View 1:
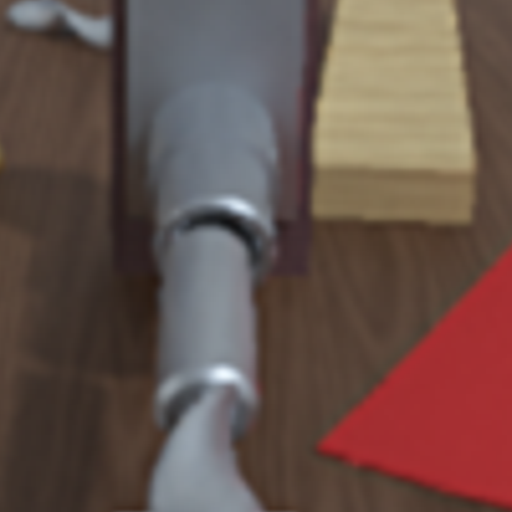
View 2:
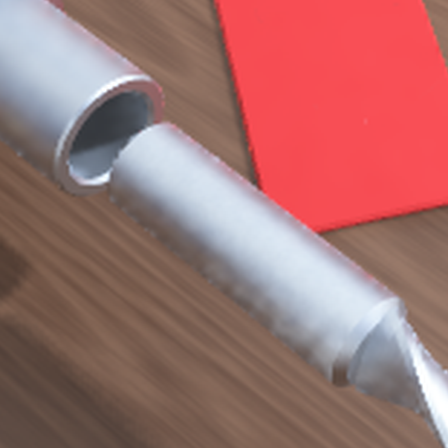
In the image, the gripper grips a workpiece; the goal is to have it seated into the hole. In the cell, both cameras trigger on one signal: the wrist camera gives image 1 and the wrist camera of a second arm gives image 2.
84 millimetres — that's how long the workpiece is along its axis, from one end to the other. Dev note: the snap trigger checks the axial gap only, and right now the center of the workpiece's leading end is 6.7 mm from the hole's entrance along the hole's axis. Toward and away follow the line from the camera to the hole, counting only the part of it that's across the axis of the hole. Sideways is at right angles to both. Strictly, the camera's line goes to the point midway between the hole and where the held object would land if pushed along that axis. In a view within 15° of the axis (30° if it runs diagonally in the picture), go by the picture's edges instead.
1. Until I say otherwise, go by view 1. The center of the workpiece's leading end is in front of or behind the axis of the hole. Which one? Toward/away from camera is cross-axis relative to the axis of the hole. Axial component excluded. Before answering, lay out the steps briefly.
View 1: leading end at [206, 260], hole at [214, 254]
View 2: leading end at [139, 159], hole at [112, 138]
Let g be the gap along the axis, d the offset away from view 1's camera, and s the offset to the right in view 1
s ≈ -1.1 mm
In view 1 it looks 0.8 mm out along the axis: 0.46 g + 0.89 d + 0.01 s = 0.8
In view 2 it looks 4.0 mm out along the axis: 0.83 g + 0.52 d + 0.21 s = 4.0
Solving: g = 6.7 mm, d = -2.5 mm
Answer: In front
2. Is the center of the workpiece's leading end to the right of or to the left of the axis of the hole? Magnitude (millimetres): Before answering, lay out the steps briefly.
Leading end at [206, 260], hole at [214, 254]
Gap along the axis ≈ 6.7 mm
Pushed straight in, it lands at [206, 239]
Its miss has a component of 7.9 px to the left
Scale that way ≈ 7.19 px/mm
Offset = 7.9 / 7.19 = 1.1 mm
Answer: Left, 1.1 mm
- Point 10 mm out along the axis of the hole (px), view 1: [215, 287]
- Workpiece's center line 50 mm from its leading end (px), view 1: [206, 480]
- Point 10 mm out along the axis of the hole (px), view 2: [168, 181]
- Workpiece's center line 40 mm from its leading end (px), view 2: [391, 360]
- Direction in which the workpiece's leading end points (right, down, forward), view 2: [-0.74, -0.48, 0.46]
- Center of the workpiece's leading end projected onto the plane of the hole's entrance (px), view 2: [101, 130]
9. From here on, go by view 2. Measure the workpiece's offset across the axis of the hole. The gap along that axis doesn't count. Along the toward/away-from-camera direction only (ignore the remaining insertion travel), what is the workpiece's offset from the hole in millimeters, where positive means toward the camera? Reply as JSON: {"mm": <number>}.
{"mm": 2.7}
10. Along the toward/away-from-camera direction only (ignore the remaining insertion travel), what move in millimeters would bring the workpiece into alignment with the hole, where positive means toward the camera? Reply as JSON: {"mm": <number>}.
{"mm": -2.7}
